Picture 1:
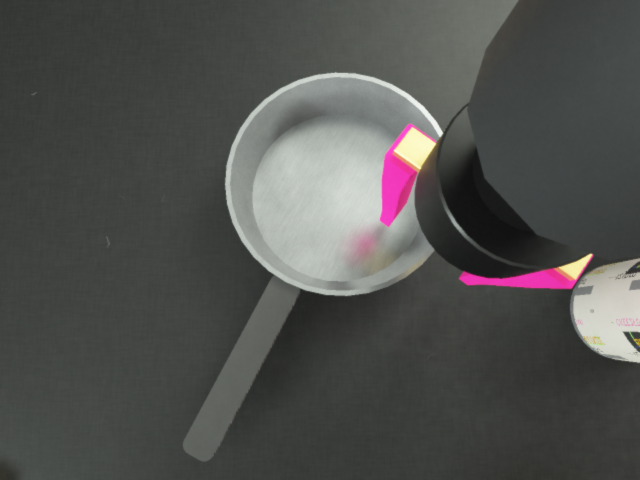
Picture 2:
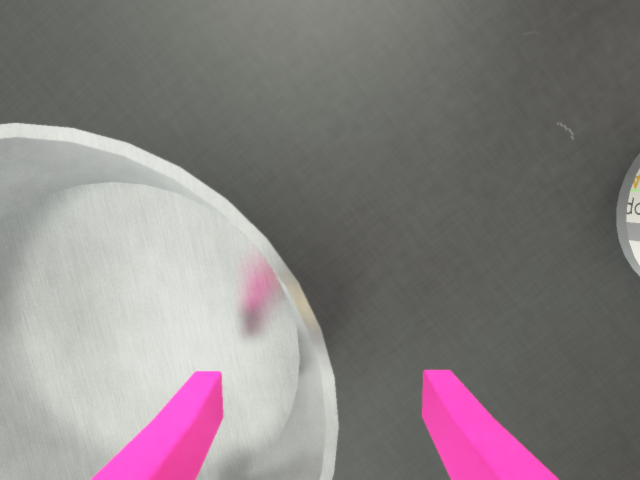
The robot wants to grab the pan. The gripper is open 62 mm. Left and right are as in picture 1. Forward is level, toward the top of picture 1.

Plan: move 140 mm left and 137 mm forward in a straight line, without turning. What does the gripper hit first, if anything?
The pan
